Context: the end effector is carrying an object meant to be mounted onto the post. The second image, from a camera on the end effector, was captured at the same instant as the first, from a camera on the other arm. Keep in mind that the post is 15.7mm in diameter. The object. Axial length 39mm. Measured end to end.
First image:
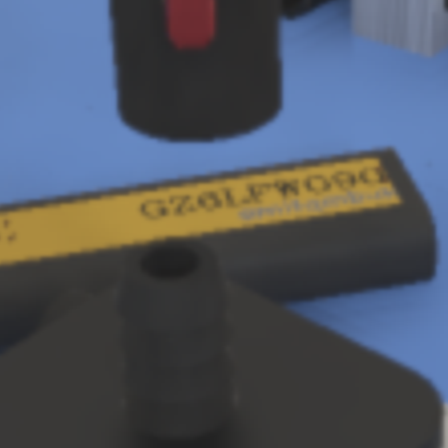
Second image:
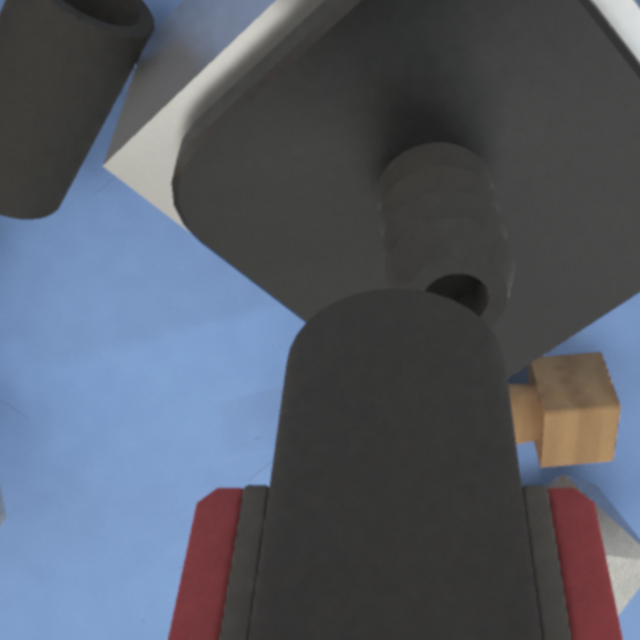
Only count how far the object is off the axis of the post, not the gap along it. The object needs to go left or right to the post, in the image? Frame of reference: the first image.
Left
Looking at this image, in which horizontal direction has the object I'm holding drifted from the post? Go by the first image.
To the right.
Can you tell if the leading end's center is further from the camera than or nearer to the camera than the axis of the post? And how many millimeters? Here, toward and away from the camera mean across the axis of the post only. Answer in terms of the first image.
further, 8.4 mm
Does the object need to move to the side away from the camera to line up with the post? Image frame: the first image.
No
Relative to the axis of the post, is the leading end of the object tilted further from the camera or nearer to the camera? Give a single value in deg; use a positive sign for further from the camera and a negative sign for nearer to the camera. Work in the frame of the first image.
-4
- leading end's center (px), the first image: (200, 108)
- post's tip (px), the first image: (170, 262)
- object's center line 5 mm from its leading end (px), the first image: (198, 71)
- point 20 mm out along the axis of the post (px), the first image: (160, 125)
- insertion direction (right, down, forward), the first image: [0.05, 0.81, 0.59]
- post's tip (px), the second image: (455, 300)
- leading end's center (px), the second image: (396, 372)
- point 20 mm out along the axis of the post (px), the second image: (479, 426)
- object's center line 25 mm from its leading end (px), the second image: (395, 597)
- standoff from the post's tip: 17.6 mm
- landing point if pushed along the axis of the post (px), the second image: (384, 264)
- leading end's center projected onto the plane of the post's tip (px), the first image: (207, 225)
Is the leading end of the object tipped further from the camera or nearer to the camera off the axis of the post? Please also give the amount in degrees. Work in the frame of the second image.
further, 1°
